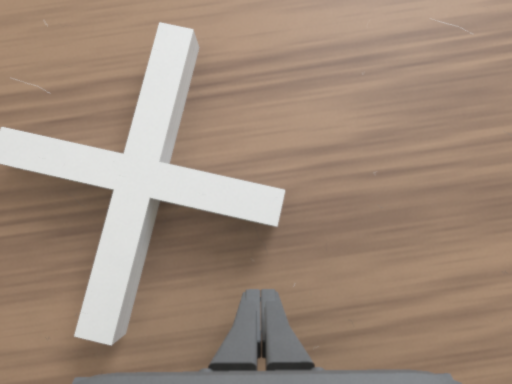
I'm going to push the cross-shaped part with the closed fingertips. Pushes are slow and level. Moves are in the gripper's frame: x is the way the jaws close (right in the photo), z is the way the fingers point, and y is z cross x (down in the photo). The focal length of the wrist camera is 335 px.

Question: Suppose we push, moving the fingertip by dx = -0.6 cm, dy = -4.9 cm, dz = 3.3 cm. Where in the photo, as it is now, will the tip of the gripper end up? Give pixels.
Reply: (246, 169)

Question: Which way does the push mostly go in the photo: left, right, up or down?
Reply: up

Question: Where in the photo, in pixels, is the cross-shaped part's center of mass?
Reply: (142, 178)

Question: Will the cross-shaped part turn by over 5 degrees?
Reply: Yes

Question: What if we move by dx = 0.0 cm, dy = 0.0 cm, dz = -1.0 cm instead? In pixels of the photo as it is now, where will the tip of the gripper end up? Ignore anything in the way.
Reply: (260, 314)

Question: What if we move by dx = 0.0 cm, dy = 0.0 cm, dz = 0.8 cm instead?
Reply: (260, 284)

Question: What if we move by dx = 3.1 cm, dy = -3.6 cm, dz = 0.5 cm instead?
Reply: (332, 224)
